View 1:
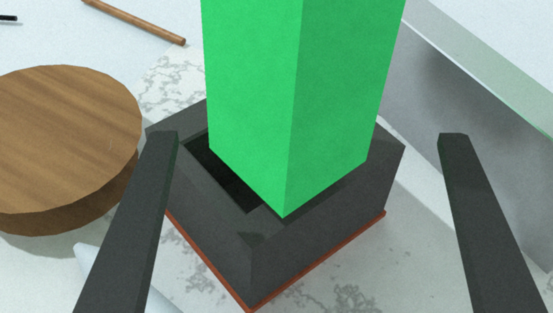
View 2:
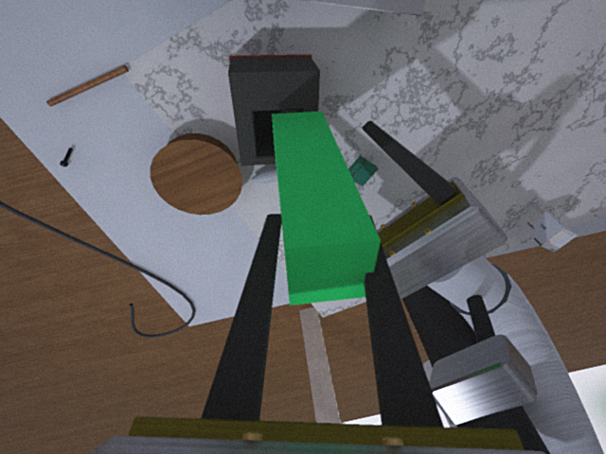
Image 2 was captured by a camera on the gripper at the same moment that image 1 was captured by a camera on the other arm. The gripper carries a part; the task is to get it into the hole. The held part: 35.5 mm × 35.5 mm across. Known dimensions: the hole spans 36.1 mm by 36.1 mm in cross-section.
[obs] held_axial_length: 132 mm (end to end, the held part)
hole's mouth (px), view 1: (256, 151)
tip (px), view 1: (287, 154)
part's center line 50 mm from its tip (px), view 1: (299, 23)
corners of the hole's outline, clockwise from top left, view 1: (182, 143), (264, 99), (330, 159), (246, 212)
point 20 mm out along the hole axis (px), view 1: (258, 110)
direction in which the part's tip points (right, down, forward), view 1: [-0.05, 0.66, 0.75]
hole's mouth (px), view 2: (279, 134)
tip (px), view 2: (297, 136)
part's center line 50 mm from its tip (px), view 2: (306, 171)
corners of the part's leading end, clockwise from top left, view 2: (271, 114), (322, 111), (321, 156), (275, 160)
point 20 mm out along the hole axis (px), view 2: (281, 146)
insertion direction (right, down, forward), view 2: [-0.14, -0.66, 0.74]
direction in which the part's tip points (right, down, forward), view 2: [-0.12, -0.66, 0.75]
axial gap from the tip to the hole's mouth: 9.6 mm
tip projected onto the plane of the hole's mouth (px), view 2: (296, 131)
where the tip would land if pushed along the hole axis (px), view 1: (285, 172)

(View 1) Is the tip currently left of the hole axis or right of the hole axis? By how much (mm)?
right, 10.4 mm

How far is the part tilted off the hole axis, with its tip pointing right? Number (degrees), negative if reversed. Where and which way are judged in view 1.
0.6

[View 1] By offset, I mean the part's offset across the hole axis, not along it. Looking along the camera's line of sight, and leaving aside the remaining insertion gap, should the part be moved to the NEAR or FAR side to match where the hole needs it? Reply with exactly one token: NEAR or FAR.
FAR

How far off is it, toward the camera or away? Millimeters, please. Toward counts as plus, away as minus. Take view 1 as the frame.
+8.5 mm

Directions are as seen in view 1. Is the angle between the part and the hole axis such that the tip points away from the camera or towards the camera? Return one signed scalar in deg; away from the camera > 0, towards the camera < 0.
-1.3
